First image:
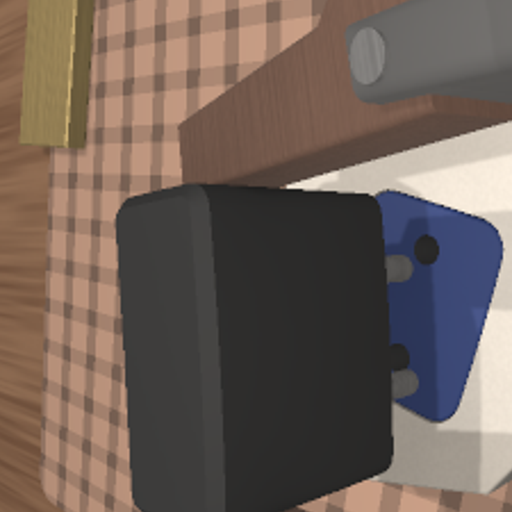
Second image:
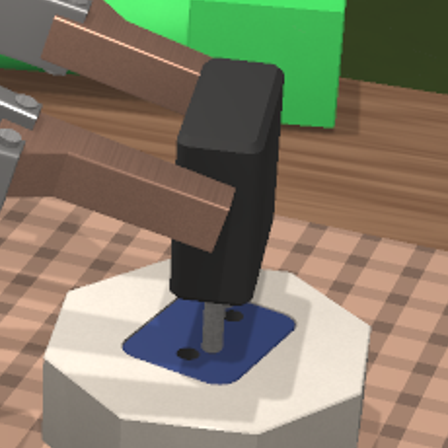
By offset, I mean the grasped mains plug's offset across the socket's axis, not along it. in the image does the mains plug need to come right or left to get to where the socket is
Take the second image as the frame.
left
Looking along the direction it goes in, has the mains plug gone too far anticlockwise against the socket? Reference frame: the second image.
Yes
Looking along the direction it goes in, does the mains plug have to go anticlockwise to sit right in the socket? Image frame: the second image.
No
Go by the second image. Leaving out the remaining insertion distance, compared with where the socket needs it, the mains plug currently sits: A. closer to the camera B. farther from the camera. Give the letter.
B
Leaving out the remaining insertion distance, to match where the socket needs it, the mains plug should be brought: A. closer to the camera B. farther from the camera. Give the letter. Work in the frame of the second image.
A
